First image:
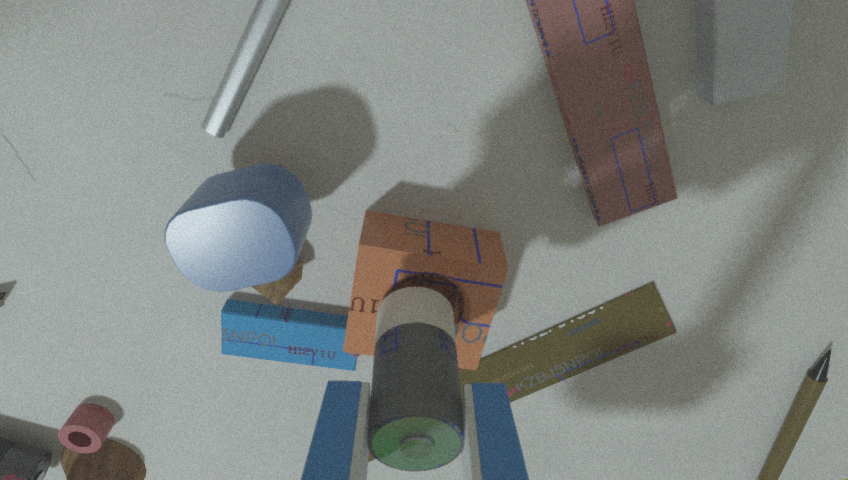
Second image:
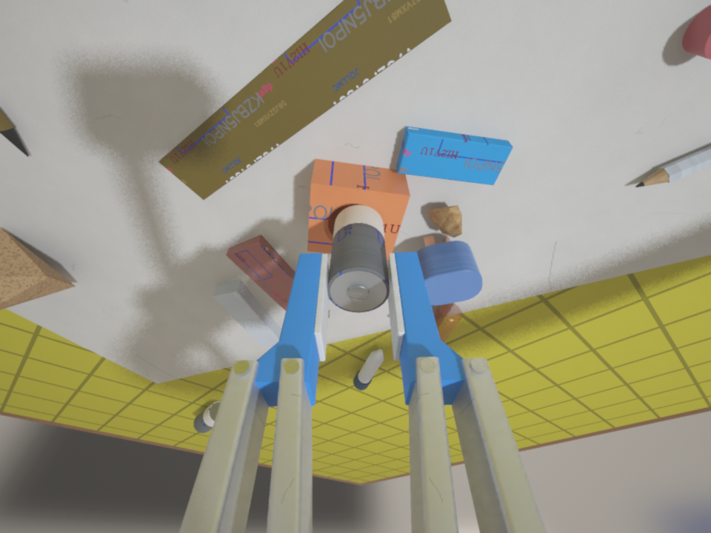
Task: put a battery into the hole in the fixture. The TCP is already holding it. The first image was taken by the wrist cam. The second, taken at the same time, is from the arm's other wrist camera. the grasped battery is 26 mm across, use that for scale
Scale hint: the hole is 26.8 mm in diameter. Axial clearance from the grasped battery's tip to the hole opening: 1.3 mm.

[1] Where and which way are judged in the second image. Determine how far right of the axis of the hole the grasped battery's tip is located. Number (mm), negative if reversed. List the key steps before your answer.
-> Tip at (358, 226), hole at (352, 227)
Gap along the axis ≈ 1.3 mm
Pushed straight in, it lands at (358, 224)
Its miss has a component of 6.7 px right
Scale that way ≈ 1.85 px/mm
Offset = 6.7 / 1.85 = 3.6 mm
=> 3.6
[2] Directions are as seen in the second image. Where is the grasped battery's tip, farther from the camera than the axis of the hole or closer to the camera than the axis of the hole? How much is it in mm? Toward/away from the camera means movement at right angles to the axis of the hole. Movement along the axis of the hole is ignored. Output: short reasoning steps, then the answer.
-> The second image: tip at (358, 226), hole at (352, 227)
The first image: tip at (415, 315), hole at (426, 309)
Let g be the gap along the axis, d the offset away from the second image's camera, and s the offset to the right in the second image
s ≈ 3.6 mm
In the second image it looks -0.5 mm out along the axis: 0.62 g + 0.78 d - 0.01 s = -0.5
In the first image it looks 1.9 mm out along the axis: 0.6 g - 0.8 d - 0.03 s = 1.9
Solving: g = 1.2 mm, d = -1.6 mm
=> closer, 1.6 mm
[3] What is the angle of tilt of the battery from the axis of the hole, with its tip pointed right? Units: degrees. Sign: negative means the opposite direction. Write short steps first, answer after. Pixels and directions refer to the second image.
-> Tip at (358, 226)
50 mm back along its center line: (358, 292)
If it were straight, that would be at (360, 300)
The difference has a component of 2.0 px left
At about 2.39 px/mm, that's 2.0 / 2.39 = 0.8 mm
Its tail end leans asin(0.8 / 50) = 1° that way, so its tip points right
=> 1
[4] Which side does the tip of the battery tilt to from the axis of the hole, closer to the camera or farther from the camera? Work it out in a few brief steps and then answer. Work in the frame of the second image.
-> Tip at (358, 226)
50 mm back along its center line: (358, 292)
If it were straight, that would be at (360, 300)
The difference has a component of 7.3 px closer to the camera
At about 1.51 px/mm, that's 7.3 / 1.51 = 4.8 mm
Its tail end leans asin(4.8 / 50) = 6° that way, so its tip points farther from the camera
=> farther
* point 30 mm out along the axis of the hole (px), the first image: (426, 371)
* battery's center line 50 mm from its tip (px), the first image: (416, 444)
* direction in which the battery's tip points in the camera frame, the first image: [-0.02, -0.58, 0.81]
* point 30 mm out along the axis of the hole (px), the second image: (352, 266)
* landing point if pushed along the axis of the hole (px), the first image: (415, 313)
